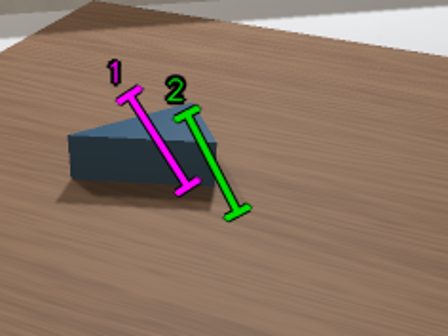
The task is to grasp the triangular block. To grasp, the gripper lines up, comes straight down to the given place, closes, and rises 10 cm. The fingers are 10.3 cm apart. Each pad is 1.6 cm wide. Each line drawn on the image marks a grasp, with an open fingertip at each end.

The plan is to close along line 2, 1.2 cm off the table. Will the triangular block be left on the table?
No.
